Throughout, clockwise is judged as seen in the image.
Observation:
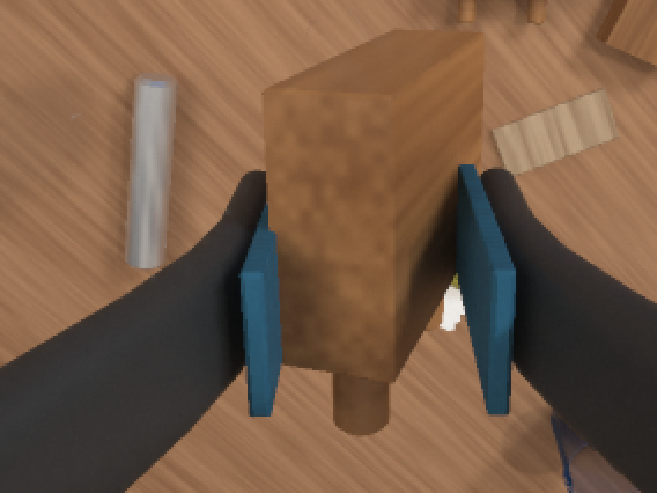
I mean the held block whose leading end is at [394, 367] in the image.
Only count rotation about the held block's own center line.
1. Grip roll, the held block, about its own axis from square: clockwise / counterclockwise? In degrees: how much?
18° clockwise
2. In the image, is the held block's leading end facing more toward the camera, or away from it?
Away
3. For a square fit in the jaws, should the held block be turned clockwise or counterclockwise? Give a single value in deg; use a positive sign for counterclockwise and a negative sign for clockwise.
+18
